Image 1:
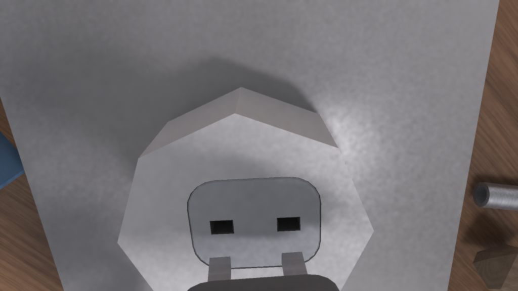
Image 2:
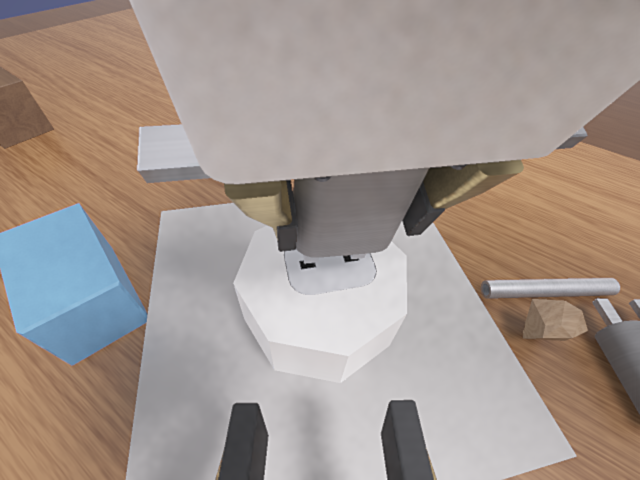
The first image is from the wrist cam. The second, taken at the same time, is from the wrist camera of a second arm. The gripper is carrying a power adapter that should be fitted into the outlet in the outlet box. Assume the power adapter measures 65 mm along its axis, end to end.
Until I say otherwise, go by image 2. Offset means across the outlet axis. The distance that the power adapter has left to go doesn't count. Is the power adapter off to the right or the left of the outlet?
It's off to the right.
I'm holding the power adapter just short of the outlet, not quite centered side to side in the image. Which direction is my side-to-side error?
Rightward.
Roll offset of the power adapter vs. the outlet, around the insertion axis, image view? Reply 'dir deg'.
cw 2
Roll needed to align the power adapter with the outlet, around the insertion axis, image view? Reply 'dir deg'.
ccw 2
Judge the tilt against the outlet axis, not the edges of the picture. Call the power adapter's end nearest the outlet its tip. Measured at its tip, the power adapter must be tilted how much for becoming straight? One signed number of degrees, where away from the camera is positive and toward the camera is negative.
-2°
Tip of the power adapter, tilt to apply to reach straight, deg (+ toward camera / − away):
2°
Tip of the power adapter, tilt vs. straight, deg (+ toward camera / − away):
-2°
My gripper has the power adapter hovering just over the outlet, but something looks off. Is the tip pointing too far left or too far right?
Too far left.
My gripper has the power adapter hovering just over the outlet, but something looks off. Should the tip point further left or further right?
Further right.
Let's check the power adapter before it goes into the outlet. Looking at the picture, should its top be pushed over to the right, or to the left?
Left
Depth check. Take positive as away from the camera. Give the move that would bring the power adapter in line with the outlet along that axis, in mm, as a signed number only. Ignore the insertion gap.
+5.1
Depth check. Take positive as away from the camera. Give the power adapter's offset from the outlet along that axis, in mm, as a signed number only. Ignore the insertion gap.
-5.1
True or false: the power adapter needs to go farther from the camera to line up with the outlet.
True
